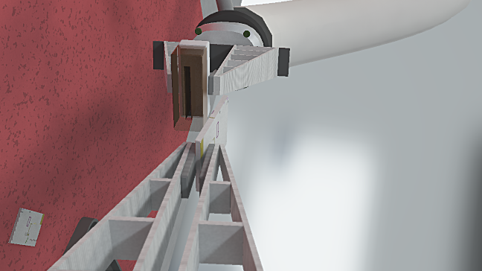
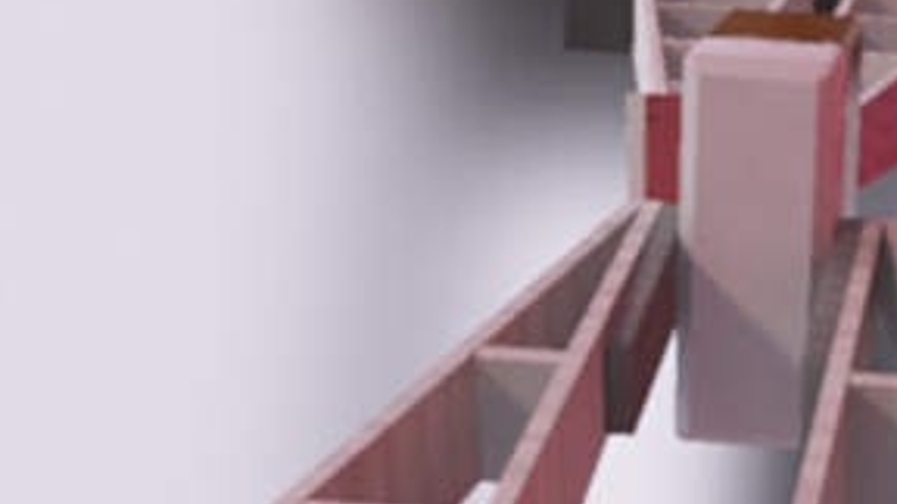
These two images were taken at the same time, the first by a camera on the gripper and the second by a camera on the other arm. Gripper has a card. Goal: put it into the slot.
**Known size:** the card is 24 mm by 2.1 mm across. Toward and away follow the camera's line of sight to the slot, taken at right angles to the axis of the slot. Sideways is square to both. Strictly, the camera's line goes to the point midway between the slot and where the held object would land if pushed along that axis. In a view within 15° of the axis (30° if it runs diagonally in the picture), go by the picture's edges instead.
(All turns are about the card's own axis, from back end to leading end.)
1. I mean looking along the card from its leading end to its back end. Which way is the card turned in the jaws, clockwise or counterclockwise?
Counterclockwise
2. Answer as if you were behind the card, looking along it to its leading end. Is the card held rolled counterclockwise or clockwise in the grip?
Clockwise
